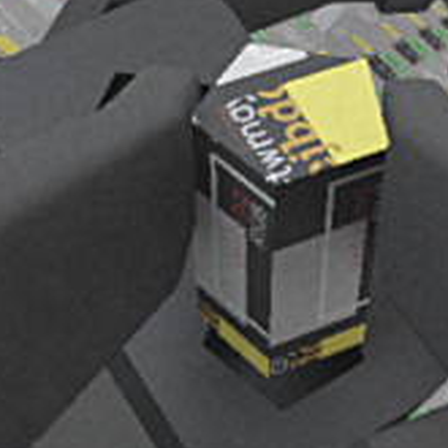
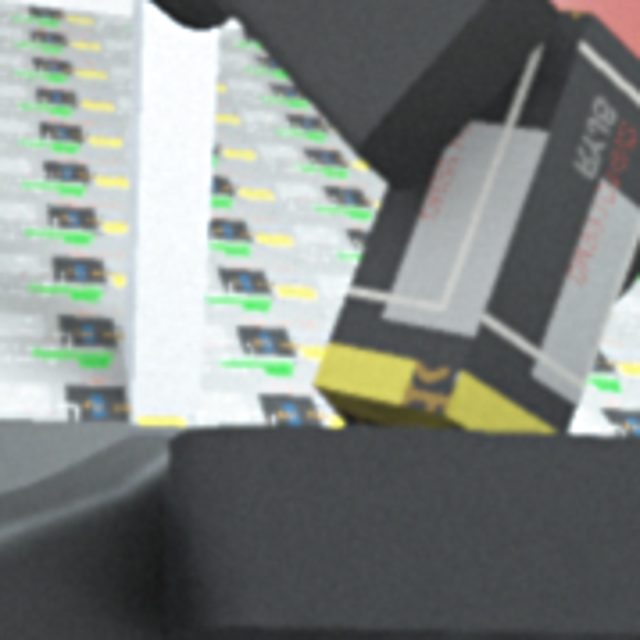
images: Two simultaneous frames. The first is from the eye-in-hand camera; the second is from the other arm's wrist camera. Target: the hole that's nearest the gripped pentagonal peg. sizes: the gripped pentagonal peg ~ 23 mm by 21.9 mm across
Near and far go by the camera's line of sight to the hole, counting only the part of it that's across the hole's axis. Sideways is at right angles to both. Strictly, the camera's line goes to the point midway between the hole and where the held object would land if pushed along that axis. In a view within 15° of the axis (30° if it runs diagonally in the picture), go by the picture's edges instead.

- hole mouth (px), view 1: (285, 327)
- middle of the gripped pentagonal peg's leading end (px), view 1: (284, 305)
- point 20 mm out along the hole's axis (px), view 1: (316, 276)
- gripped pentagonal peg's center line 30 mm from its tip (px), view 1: (291, 158)
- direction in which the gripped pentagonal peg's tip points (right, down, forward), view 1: [-0.03, 0.64, 0.77]
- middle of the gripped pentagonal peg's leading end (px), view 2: (429, 440)
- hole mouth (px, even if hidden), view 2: (407, 489)
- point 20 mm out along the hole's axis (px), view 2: (412, 278)
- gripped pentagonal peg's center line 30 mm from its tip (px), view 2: (536, 146)
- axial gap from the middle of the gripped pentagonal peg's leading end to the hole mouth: 5 mm
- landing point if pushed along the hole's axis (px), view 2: (428, 490)
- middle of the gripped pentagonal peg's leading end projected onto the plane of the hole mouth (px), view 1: (278, 316)

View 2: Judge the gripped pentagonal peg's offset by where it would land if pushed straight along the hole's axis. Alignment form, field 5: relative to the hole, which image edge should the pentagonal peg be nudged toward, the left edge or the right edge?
Left edge

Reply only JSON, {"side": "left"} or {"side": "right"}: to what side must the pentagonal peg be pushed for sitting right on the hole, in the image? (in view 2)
{"side": "left"}

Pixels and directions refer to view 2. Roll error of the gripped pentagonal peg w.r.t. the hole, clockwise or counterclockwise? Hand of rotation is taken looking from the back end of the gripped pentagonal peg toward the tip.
clockwise

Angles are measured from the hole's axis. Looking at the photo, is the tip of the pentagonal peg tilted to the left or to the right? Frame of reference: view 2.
To the left.

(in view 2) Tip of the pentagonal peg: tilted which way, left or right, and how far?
18° to the left
